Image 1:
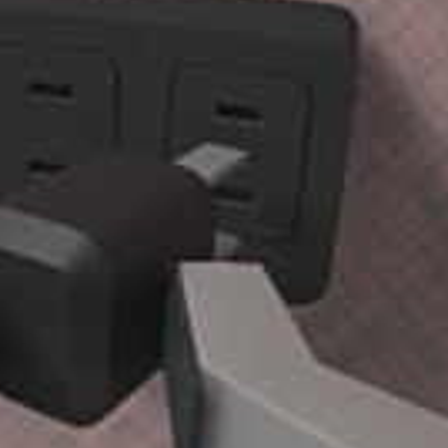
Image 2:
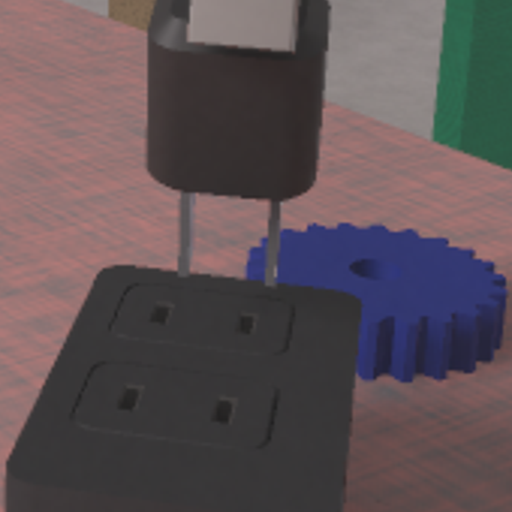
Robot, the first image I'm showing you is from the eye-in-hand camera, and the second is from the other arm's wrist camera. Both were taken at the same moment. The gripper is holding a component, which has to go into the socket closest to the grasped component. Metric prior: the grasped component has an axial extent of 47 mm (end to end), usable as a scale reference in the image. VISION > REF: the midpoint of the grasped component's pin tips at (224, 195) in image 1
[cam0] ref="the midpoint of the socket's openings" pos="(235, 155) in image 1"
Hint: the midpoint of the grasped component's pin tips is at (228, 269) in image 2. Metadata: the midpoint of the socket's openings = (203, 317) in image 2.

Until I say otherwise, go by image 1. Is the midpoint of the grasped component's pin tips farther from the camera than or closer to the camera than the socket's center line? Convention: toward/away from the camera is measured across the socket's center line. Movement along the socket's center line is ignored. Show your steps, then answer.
Image 1: leading end at (224, 195), socket at (235, 155)
Image 2: leading end at (228, 269), socket at (203, 317)
Let g be the gap along the axis, d the offset away from image 1's camera, and s the offset to the right in image 1
s ≈ 0.7 mm
In image 1 it looks 5.7 mm out along the axis: 0.34 g + 0.94 d - 0.01 s = 5.7
In image 2 it looks 7.3 mm out along the axis: 0.91 g - 0.15 d + 0.38 s = 7.3
Solving: g = 8.2 mm, d = 3.1 mm
Final answer: Farther
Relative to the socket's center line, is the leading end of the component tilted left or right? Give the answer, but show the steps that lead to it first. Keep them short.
Leading end at (224, 195)
30 mm back along its center line: (109, 272)
If it were straight, that would be at (186, 289)
The difference has a component of 78.5 px left
At about 8.66 px/mm, that's 78.5 / 8.66 = 9.1 mm
Its back end leans asin(9.1 / 30) = 18° that way, so its leading end points right
Final answer: Right
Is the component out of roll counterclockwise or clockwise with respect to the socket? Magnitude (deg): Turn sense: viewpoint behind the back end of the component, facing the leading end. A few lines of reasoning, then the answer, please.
Across its leading end, its midline runs from (220, 241) to (228, 147)
Matched to the socket, that would run from (220, 241) to (229, 147)
So it's rolled about 1° counterclockwise
Final answer: 1 deg counterclockwise
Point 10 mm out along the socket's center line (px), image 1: (225, 179)
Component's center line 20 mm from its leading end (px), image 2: (233, 161)
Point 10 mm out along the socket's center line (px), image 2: (208, 254)
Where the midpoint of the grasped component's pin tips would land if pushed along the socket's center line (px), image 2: (224, 320)
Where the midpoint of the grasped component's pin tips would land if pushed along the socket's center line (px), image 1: (232, 175)
